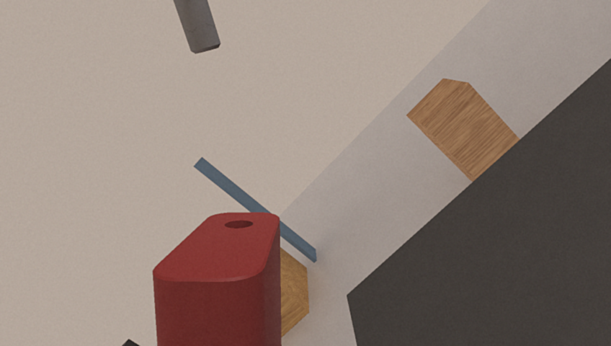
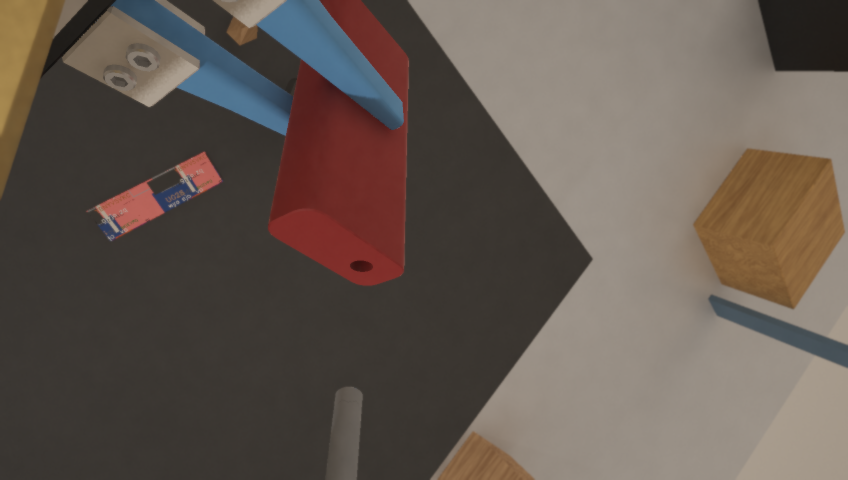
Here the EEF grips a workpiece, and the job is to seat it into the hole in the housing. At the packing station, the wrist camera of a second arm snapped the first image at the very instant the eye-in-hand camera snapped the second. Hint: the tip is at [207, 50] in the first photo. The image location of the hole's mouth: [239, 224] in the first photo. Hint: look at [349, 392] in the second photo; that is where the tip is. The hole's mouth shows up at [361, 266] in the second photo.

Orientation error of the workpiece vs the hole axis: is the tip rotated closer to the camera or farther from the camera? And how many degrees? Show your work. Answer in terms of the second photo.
If it were straight, the workpiece would be seen about 75° from end-on
It's seen about 54° from end-on
Its rear end leans 75 - 54 = 21° closer to the camera, so its tip points farther from the camera
Answer: Farther, 21°
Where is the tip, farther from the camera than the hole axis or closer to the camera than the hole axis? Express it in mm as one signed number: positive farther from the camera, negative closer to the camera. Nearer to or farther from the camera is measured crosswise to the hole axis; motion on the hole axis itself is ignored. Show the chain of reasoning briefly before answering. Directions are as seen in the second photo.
The second photo: tip at [349, 392], hole at [361, 266]
The first photo: tip at [207, 50], hole at [239, 224]
Let g be the gap along the axis, d the offset away from the second photo's camera, and s the offset to the right in the second photo
s ≈ -0.5 mm
In the second photo it looks 22.0 mm out along the axis: 0.87 g + 0.49 d = 22.0
In the first photo it looks -4.0 mm across the axis (right is positive): 0.81 d - 0.59 s = -4.0
Solving: g = 28.3 mm, d = -5.3 mm
Answer: -5.3
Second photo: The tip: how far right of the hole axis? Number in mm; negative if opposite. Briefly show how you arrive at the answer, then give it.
Tip at [349, 392], hole at [361, 266]
Gap along the axis ≈ 28.1 mm
Pushed straight in, it lands at [360, 253]
Its miss has a component of 2.3 px left
Scale that way ≈ 4.85 px/mm
Offset = 2.3 / 4.85 = 0.5 mm
Answer: -0.5
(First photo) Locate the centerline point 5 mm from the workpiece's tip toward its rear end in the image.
[195, 15]
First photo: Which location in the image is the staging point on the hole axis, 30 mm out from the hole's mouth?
[233, 43]
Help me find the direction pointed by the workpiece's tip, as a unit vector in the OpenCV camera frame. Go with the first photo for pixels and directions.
[0.23, 0.89, 0.39]
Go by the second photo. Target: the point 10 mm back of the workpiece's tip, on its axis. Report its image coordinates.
[344, 446]
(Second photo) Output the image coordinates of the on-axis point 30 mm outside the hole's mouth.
[350, 411]
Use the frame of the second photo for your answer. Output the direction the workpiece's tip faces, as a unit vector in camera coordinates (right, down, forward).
[-0.04, -0.61, 0.79]
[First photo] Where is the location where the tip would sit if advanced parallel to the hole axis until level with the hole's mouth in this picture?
[214, 231]
